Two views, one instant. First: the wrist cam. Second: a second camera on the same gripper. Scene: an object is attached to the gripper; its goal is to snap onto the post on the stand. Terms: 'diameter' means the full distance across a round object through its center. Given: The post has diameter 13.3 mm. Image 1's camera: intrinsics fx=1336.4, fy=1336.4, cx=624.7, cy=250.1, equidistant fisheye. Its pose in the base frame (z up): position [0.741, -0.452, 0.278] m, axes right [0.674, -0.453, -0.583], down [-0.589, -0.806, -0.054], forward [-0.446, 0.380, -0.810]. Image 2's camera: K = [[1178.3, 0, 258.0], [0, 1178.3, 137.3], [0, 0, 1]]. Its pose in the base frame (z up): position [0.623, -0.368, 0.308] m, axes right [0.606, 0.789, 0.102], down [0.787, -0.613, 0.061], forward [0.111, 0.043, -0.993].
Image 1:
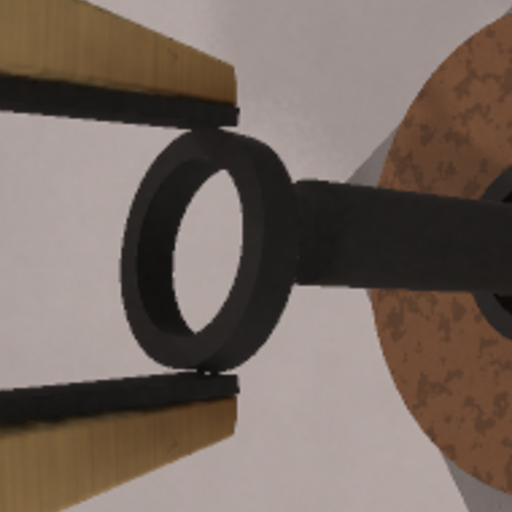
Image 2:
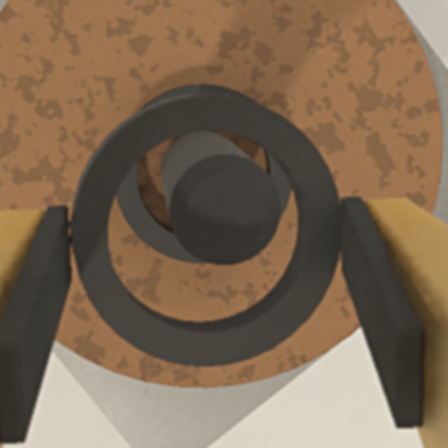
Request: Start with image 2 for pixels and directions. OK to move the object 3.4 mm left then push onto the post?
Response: Not yet. That move goes the wrong way. Swing the object's rear end 5 deg left, pivoting on its leading end. Move the object 3.4 mm right. Then push it straight on.
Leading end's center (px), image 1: (224, 253)
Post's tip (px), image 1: (291, 230)
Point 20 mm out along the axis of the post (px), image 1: (158, 219)
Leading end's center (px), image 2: (202, 224)
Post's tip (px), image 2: (226, 212)
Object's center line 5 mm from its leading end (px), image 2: (209, 231)
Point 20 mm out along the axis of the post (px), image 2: (241, 237)
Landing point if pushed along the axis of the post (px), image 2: (197, 212)
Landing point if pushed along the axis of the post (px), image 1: (290, 258)
